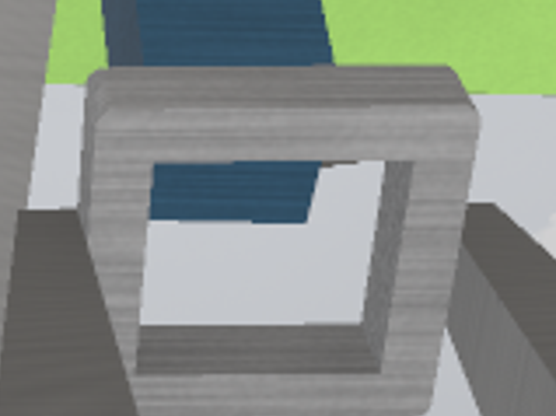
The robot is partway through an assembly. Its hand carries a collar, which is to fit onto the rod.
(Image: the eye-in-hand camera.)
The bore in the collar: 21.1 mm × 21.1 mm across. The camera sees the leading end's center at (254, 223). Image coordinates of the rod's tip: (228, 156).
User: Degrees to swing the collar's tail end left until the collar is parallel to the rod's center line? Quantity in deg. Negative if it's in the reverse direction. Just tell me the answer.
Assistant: 5
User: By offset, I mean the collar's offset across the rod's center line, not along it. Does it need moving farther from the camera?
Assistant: No.
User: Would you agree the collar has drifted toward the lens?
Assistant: No
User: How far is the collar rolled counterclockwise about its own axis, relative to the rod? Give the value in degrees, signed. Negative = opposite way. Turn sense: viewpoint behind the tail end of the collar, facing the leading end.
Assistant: 1
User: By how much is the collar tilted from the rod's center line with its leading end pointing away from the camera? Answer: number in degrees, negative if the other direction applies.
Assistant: 14
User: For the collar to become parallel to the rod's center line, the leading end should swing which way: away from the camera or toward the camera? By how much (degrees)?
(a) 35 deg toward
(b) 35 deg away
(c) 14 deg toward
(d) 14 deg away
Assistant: c
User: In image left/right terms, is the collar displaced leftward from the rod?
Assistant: No
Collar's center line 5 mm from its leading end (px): (264, 254)
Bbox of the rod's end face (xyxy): [124, 84, 340, 224]
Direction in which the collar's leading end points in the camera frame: [0.00, -0.53, 0.85]
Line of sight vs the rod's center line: 44 deg
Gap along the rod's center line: 5.4 mm
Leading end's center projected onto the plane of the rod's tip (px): (246, 179)
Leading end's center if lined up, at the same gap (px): (235, 200)
